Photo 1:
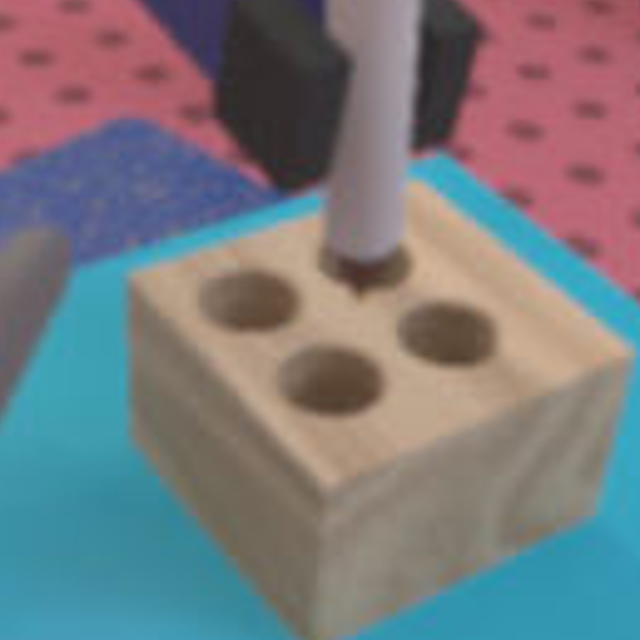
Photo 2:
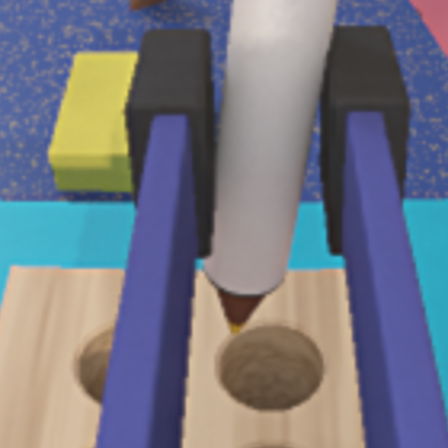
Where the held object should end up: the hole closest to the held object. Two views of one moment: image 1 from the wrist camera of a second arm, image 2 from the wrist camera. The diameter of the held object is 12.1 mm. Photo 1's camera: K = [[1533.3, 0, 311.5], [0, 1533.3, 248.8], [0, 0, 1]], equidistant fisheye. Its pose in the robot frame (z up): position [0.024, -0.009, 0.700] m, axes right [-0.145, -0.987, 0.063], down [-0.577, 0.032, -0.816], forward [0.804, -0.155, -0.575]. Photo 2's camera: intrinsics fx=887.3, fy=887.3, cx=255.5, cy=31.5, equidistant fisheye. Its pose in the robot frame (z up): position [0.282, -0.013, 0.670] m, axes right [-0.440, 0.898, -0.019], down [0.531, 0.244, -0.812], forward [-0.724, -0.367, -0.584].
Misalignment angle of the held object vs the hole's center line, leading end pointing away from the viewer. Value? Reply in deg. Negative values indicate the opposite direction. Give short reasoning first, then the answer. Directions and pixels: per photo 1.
Leading end at (359, 301)
50 mm back along its center line: (371, 46)
If it were straight, that would be at (388, 16)
The difference has a component of 26.9 px toward the viewer
At about 3.25 px/mm, that's 26.9 / 3.25 = 8.3 mm
Its tail end leans asin(8.3 / 50) = 10° that way, so its leading end points away from the viewer
=> +10

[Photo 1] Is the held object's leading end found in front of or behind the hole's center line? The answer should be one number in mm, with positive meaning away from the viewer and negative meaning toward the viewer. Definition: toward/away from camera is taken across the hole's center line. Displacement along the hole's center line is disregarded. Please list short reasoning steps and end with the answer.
Photo 1: leading end at (359, 301), hole at (330, 377)
Photo 2: leading end at (234, 332), hole at (271, 364)
Let g be the gap along the axis, d the offset away from photo 1's camera, and s the offset to the right in photo 1
s ≈ 3.5 mm
In photo 1 it looks 12.4 mm out along the axis: 0.77 g + 0.64 d - 0.01 s = 12.4
In photo 2 it looks 5.2 mm out along the axis: 0.54 g - 0.66 d + 0.53 s = 5.2
Solving: g = 12.1 mm, d = 4.8 mm
=> +4.8

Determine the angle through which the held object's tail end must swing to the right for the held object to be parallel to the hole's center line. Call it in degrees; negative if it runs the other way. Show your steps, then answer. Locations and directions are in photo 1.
Leading end at (359, 301)
50 mm back along its center line: (371, 46)
If it were straight, that would be at (388, 16)
The difference has a component of 14.2 px to the left
At about 7.25 px/mm, that's 14.2 / 7.25 = 2.0 mm
Its tail end leans asin(2.0 / 50) = 2° that way, so its leading end points to the right
=> +2
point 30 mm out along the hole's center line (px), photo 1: (344, 222)
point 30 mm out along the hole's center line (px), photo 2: (270, 251)
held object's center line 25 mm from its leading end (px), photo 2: (252, 214)
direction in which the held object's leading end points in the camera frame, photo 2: [-0.12, 0.86, 0.49]
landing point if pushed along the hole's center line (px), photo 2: (237, 372)
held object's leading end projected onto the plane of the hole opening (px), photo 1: (353, 360)

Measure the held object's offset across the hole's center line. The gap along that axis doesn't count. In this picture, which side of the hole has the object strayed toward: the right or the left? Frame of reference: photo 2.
It has strayed toward the left.

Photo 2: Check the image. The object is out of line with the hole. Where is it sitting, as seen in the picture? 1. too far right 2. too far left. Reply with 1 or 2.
2
